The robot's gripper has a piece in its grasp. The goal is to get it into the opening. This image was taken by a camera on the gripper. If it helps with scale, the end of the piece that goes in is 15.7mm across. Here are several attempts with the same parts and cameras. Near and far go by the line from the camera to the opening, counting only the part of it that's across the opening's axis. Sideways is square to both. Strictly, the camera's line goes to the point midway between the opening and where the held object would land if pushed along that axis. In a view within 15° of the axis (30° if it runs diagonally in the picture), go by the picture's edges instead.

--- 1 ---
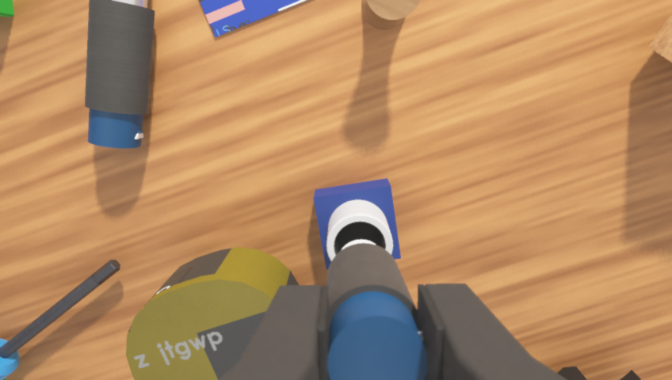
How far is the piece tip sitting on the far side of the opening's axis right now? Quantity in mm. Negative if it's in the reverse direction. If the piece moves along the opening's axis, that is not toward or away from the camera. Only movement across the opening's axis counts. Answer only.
2

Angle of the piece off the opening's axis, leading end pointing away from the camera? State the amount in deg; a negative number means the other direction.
6

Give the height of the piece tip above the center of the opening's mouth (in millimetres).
10 mm

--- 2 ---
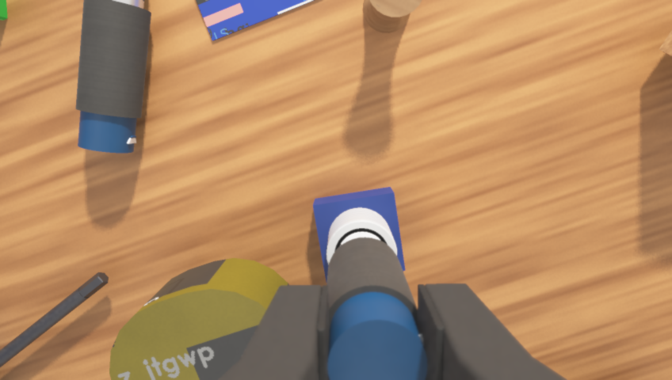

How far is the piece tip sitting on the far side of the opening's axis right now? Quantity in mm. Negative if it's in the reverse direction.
0

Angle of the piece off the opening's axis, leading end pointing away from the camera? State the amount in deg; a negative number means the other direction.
0

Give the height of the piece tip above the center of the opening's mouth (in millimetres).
0 mm

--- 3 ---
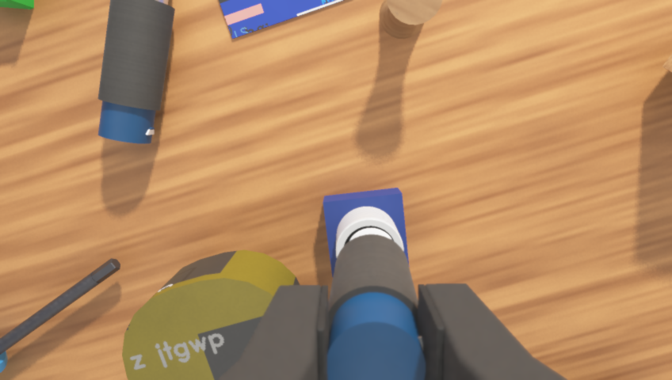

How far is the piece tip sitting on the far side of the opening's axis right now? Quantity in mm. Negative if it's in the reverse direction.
-2

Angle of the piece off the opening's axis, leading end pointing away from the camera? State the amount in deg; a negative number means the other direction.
-1

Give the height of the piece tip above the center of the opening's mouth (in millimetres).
6 mm

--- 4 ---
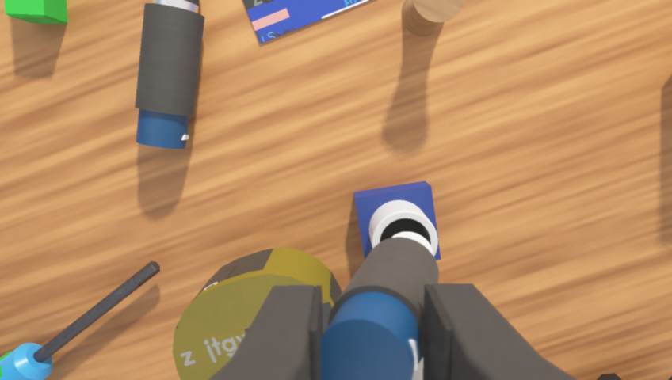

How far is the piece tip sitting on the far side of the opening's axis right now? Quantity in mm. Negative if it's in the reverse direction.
0

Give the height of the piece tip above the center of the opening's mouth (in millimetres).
14 mm

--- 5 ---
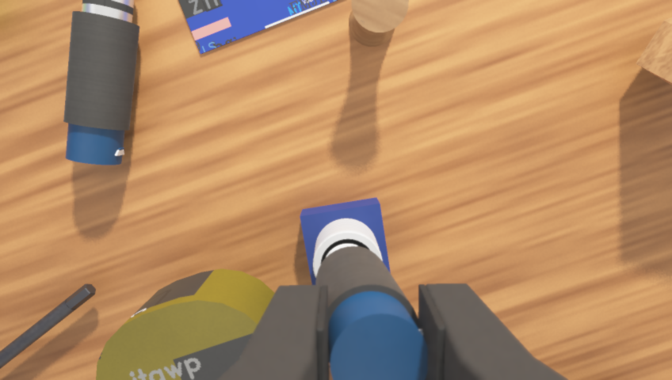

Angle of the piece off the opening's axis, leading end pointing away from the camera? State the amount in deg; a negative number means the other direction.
3

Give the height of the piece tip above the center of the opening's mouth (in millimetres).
2 mm
